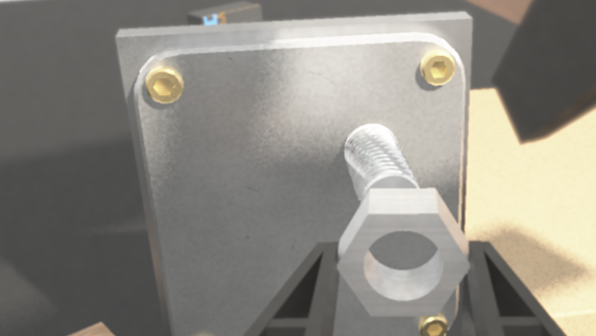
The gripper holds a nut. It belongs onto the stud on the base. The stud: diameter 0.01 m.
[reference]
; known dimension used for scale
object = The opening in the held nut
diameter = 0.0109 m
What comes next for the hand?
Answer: Tilt the nut's back end 9° to the right and 6° away from the viewer, pivoting on its leading end. Move the nut 1 mm toward the viewer. Then slide it straight on.
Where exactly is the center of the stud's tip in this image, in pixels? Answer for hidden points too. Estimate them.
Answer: [391, 201]
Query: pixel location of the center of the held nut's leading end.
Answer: [403, 237]
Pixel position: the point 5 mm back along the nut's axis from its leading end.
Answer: [403, 254]
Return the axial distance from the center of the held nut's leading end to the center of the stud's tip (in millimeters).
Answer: 10 mm
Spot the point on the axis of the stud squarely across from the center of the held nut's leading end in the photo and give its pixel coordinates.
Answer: [403, 231]
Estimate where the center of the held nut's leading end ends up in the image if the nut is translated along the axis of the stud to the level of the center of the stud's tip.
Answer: [391, 208]
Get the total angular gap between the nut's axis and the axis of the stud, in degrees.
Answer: 11°
